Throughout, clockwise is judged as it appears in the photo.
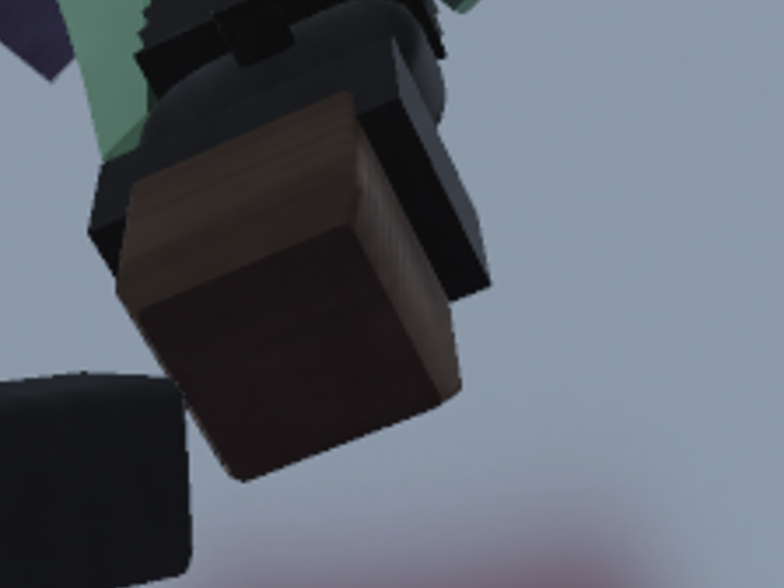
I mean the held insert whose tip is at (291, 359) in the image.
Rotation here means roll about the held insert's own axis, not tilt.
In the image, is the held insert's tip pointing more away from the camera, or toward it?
Toward

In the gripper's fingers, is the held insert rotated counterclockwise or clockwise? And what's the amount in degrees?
Clockwise, 21 degrees
